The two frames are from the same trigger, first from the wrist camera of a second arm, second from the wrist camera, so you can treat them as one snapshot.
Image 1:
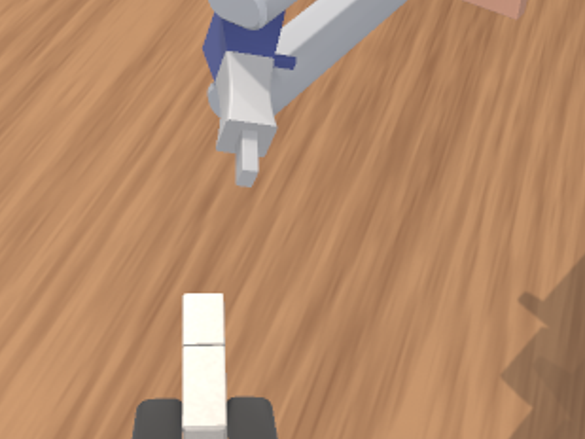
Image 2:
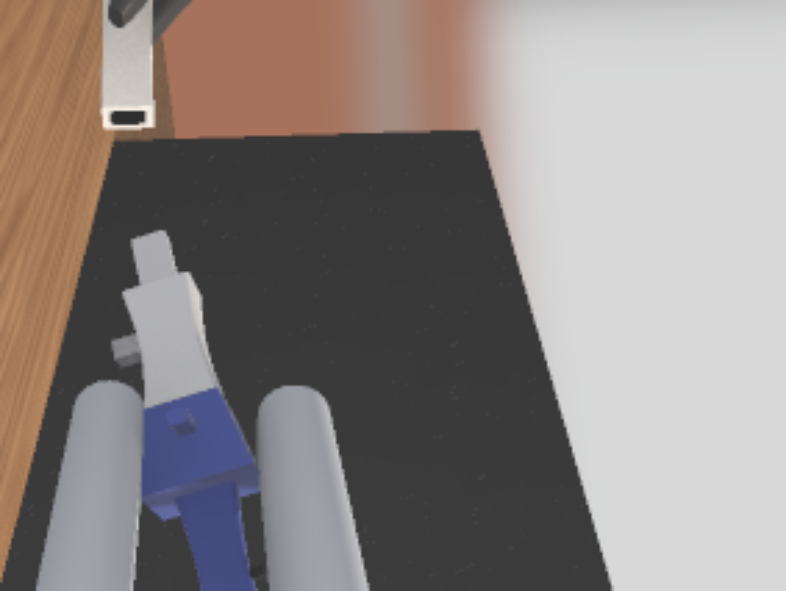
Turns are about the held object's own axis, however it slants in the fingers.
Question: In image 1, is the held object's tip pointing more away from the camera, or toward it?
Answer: Toward

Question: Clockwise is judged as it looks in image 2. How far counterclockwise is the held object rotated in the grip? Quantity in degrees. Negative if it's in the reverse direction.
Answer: 13
